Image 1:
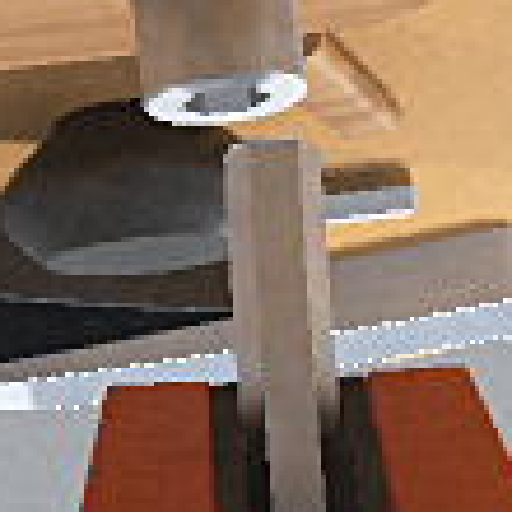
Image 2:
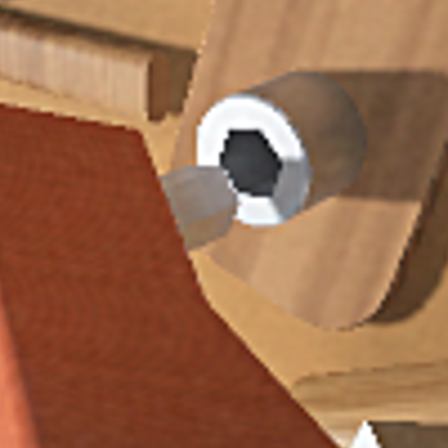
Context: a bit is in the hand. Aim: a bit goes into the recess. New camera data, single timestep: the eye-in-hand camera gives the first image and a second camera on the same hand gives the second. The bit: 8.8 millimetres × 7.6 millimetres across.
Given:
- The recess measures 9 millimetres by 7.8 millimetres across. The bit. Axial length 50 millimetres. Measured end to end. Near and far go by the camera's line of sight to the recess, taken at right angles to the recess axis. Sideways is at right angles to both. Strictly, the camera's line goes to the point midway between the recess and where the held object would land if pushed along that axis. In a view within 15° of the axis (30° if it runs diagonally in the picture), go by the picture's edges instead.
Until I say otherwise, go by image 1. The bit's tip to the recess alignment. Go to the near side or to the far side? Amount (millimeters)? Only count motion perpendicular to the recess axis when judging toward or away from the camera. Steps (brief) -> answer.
Image 1: tip at (271, 146), recess at (225, 101)
Image 2: tip at (210, 198), recess at (250, 162)
Let g be the gap along the axis, d the offset away from image 1's camera, and s the offset to the right in image 1
s ≈ 3.6 mm
In image 1 it looks 4.6 mm out along the axis: 0.96 g + 0.28 d = 4.6
In image 2 it looks 1.8 mm across the axis (down is positive): -0.77 d + 0.64 s = 1.8
Solving: g = 4.6 mm, d = 0.7 mm
=> Near side, 0.7 mm
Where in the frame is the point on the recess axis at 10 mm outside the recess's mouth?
(239, 207)
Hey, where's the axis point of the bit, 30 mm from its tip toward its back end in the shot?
(294, 475)
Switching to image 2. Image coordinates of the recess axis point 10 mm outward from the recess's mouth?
(191, 189)
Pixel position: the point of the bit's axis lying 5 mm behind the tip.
(182, 210)
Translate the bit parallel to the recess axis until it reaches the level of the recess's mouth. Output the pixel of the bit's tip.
(236, 186)
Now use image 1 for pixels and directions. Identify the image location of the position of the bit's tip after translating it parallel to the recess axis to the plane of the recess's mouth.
(265, 98)
